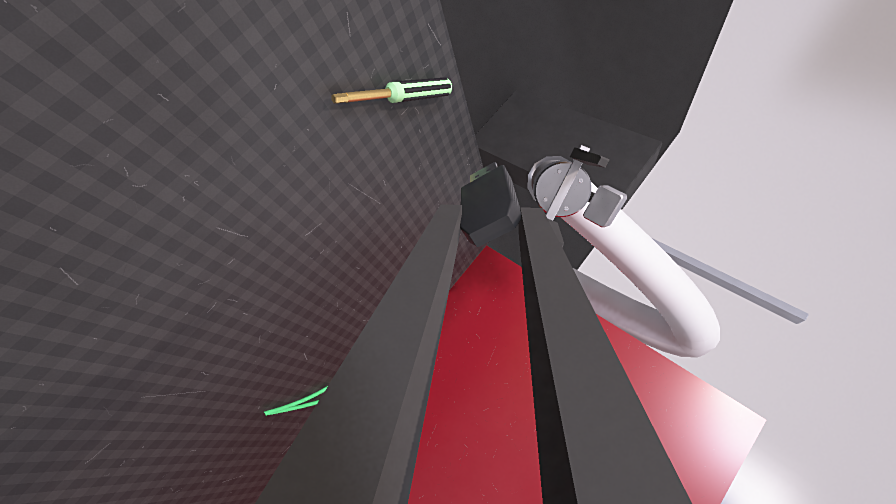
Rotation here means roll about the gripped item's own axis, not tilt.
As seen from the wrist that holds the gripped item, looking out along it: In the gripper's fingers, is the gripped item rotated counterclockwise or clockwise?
counterclockwise
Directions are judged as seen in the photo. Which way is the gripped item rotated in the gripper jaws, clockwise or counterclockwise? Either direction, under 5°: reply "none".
counterclockwise
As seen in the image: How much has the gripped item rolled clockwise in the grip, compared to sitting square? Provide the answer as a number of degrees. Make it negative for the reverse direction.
-31
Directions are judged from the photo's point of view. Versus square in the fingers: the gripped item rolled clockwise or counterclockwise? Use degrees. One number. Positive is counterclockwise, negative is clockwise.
31
